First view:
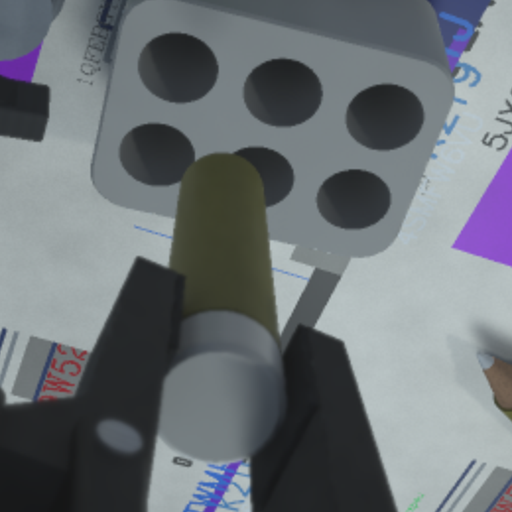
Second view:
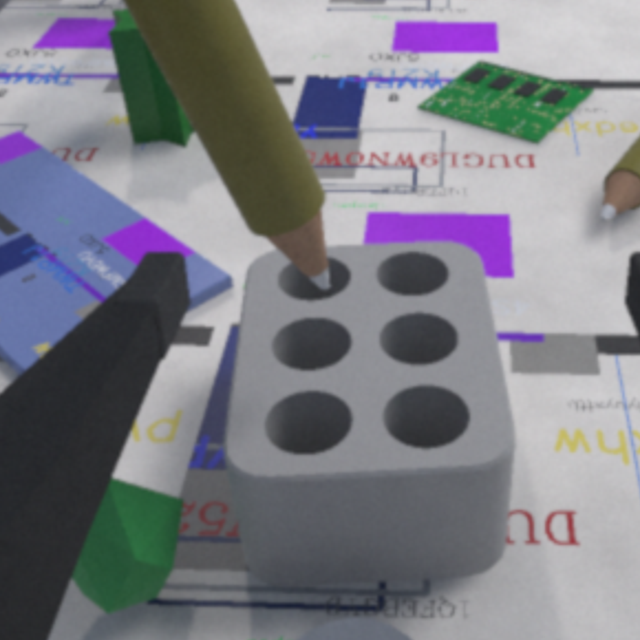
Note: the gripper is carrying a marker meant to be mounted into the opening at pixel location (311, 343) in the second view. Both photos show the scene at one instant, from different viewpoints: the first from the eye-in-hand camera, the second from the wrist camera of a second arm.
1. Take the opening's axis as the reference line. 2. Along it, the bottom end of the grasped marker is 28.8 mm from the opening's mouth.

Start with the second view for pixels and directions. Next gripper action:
Swing the marker's tail end 17.5° right, pivoting on its leading end. Move the marker 5 mm left and 14 mm farther from the camera. Then guide it straight in.
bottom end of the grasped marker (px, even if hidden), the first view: [222, 161]
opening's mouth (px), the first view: [282, 93]
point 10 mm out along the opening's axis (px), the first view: [282, 113]
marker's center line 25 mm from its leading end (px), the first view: [221, 195]
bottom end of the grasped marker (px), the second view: [325, 287]
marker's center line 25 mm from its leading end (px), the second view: [283, 203]
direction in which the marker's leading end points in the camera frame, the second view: [0.31, 0.72, 0.62]
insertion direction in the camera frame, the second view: [0.01, 0.78, 0.63]
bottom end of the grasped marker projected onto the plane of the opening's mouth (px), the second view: [333, 376]
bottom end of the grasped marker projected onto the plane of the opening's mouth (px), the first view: [229, 100]
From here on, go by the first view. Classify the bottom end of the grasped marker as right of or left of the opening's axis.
left
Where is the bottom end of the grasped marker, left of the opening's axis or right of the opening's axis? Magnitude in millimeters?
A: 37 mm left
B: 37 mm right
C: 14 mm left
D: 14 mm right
C
